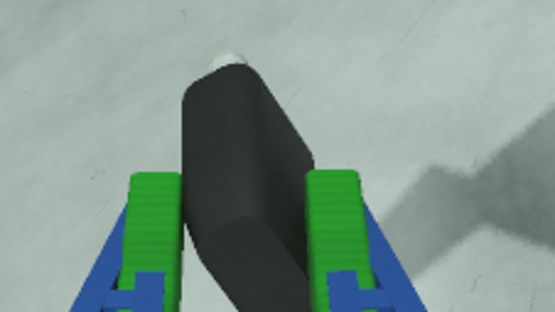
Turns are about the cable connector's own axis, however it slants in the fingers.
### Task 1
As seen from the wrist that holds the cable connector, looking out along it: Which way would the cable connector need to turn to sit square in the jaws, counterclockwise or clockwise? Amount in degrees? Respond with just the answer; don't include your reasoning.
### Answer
30.0° clockwise
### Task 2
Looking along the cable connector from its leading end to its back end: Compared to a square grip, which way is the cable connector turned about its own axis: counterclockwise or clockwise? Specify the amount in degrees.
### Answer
30.0° clockwise
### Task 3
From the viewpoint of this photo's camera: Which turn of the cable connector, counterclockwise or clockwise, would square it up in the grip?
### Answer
Clockwise
